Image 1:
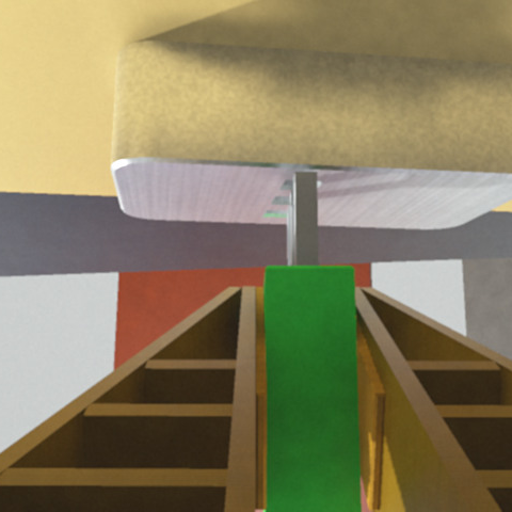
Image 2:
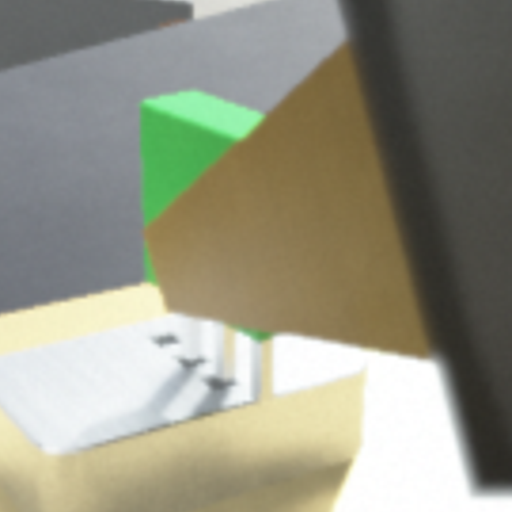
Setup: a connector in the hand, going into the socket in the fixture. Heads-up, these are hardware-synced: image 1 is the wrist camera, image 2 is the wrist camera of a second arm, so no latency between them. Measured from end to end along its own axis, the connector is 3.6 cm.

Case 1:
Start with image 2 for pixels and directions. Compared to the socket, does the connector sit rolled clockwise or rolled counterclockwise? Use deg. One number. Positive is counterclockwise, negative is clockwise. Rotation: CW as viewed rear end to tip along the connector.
7

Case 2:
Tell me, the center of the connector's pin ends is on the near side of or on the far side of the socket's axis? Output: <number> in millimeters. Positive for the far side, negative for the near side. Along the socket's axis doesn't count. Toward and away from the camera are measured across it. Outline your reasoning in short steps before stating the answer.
Image 2: tip at [225, 375], socket at [192, 358]
Image 1: tip at [300, 193], socket at [289, 200]
Let g be the gap along the axis, d the offset away from image 2's camera, and s the offset to the right in image 2
s ≈ 4.8 mm
In image 2 it looks -2.3 mm out along the axis: 0.9 g + 0.44 d - 0.01 s = -2.3
In image 1 it looks 1.3 mm across the axis (right is positive): -0.64 d - 0.77 s = 1.3
Solving: g = 1.3 mm, d = -7.8 mm
=> -7.8

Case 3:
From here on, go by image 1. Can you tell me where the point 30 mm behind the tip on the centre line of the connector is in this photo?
[303, 451]

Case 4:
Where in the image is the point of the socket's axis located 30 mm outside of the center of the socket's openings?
[290, 433]

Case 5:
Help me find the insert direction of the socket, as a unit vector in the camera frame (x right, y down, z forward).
[0.01, -0.97, 0.22]

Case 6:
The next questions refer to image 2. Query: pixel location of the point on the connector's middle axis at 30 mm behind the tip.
[225, 165]

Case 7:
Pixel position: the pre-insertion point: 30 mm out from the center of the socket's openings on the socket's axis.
[190, 156]

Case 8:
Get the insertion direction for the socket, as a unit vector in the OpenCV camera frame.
[-0.02, 0.88, 0.47]

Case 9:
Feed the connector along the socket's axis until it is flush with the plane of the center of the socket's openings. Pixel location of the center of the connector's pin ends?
[225, 383]

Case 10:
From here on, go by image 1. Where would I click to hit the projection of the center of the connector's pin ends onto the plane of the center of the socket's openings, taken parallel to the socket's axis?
[300, 183]

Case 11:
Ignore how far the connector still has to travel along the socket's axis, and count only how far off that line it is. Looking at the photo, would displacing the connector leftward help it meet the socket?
Yes
